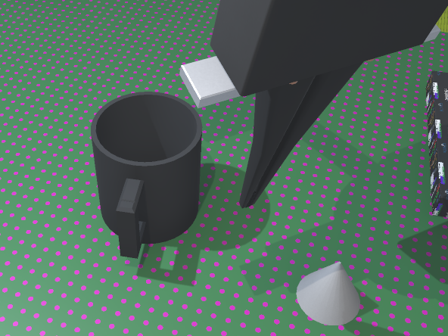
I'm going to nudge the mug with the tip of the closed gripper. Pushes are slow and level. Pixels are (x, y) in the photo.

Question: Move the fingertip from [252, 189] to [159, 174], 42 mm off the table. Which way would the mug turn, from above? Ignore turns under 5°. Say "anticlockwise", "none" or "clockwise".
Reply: none
